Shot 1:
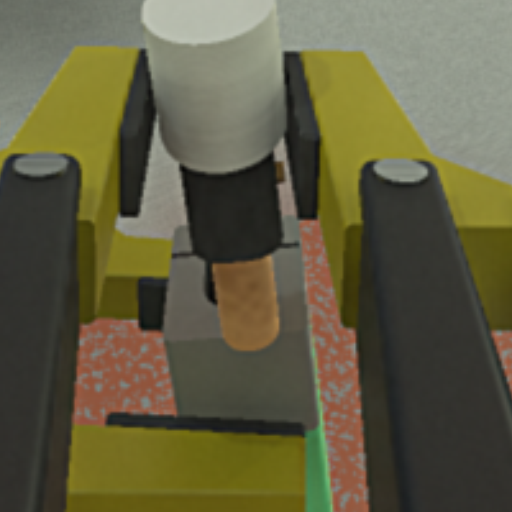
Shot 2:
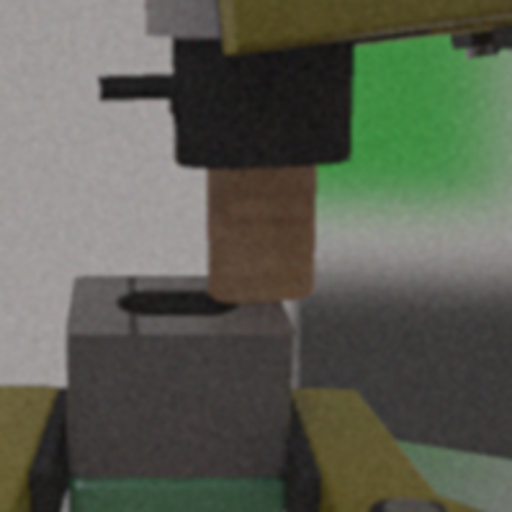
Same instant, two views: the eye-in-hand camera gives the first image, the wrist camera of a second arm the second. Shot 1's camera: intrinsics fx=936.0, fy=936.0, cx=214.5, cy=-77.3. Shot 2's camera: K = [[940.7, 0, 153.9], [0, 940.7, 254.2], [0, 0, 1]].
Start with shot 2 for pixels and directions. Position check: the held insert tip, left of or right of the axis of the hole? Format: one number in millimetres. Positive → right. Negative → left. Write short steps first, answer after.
Leading end at [260, 291], hole at [176, 302]
Gap along the axis ≈ 0.6 mm
Pushed straight in, it lands at [260, 296]
Its miss has a component of 83.5 px right
Scale that way ≈ 8.56 px/mm
Offset = 83.5 / 8.56 = 9.8 mm
Answer: 9.8
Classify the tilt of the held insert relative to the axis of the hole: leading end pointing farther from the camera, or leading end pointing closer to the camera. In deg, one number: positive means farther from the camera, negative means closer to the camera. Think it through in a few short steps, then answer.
Leading end at [260, 291]
20 mm back along its center line: [261, 123]
If it were straight, that would be at [268, 123]
The difference has a component of 0.1 px farther from the camera
At about 1.47 px/mm, that's 0.1 / 1.47 = 0.1 mm
Its rear end leans asin(0.1 / 20) = 0° that way
Answer: 0
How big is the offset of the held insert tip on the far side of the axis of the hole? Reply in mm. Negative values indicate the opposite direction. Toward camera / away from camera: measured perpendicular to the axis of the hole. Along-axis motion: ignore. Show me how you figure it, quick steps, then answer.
Shot 2: leading end at [260, 291], hole at [176, 302]
Shot 1: leading end at [250, 318], hole at [235, 273]
Let g be the gap along the axis, d the offset away from shot 2's camera, and s the offset to the right in shot 2
s ≈ 9.8 mm
In shot 2 it looks 1.5 mm out along the axis: 0.94 g + 0.34 d - 0.02 s = 1.5
In shot 1 it looks 1.0 mm across the axis (right is positive): 0.98 d - 0.21 s = 1.0
Solving: g = 0.7 mm, d = 3.1 mm
Answer: 3.1
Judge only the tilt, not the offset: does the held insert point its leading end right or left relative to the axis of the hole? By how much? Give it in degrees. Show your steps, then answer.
Leading end at [260, 291]
20 mm back along its center line: [261, 123]
If it were straight, that would be at [268, 123]
The difference has a component of 7.2 px left
At about 8.98 px/mm, that's 7.2 / 8.98 = 0.8 mm
Its rear end leans asin(0.8 / 20) = 2° that way, so its leading end points right
Answer: 2° right
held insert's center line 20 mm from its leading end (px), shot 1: [232, 188]
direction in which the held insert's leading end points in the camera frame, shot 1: [0.12, 0.95, 0.28]
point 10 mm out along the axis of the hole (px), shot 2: [178, 219]
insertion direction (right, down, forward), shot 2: [-0.01, 0.96, 0.30]
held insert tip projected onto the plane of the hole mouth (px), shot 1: [250, 322]
